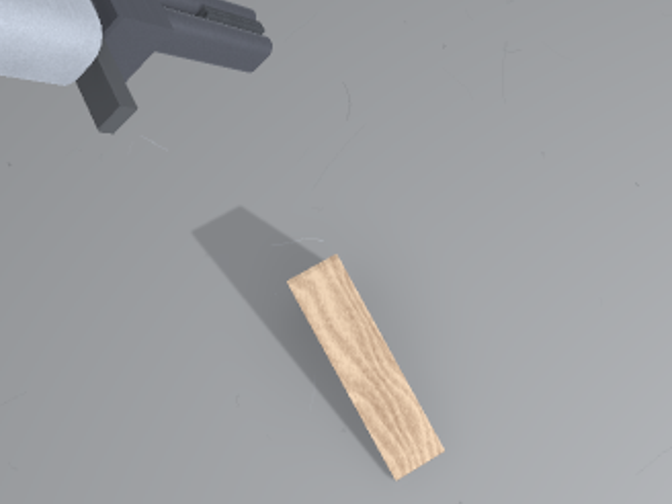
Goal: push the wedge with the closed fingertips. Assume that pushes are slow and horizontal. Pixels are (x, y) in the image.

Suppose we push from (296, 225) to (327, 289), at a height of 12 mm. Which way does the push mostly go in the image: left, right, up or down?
down

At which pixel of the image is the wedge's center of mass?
(353, 343)

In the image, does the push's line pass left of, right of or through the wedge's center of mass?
Through it

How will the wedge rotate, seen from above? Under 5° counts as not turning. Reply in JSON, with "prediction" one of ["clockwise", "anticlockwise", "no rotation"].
{"prediction": "no rotation"}
